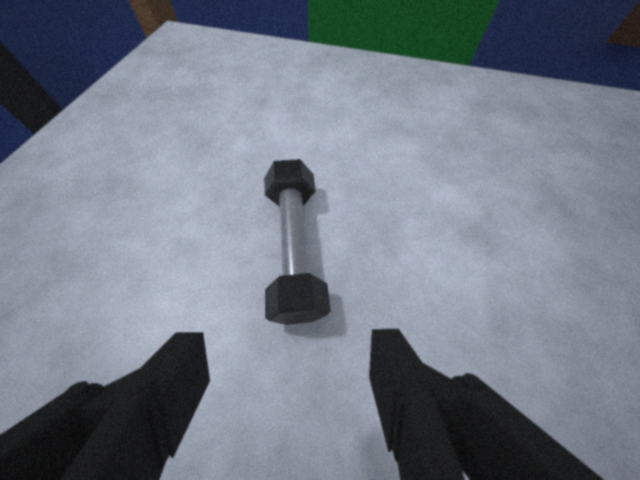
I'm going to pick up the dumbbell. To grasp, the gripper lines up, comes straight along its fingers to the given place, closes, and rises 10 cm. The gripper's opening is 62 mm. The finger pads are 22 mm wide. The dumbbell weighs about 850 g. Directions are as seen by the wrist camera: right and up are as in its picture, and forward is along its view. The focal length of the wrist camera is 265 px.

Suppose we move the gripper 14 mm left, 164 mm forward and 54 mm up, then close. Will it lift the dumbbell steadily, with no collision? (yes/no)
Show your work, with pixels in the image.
Open fingertips: (263, 230) and (325, 229)
Their height above the table: 25 mm
Way in: clear.
The fingers overlap it by 27 mm from their tips.
Width at the pads: 24 mm
Once gripped, the pads press on it about 5° from head-on.
Weight: about 850 g
Center of mass: (293, 235)
The pads can hold that.
Answer: yes

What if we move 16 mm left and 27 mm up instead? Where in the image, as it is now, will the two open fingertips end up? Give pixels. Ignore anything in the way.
(164, 285) and (327, 283)

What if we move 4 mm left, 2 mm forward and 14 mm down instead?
(197, 391) and (358, 388)

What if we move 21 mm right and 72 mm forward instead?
(286, 308) and (381, 306)
